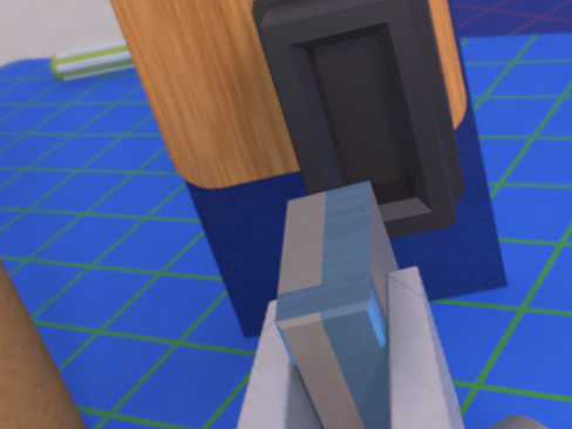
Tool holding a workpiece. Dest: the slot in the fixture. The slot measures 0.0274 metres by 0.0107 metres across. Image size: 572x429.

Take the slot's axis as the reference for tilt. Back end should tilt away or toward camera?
toward

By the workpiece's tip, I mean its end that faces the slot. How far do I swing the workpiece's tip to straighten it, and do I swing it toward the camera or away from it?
3°, away from the camera

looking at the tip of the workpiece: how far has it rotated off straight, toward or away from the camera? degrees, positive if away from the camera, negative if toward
-3°

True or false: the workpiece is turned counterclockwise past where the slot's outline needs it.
True

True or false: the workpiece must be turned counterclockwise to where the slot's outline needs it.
False
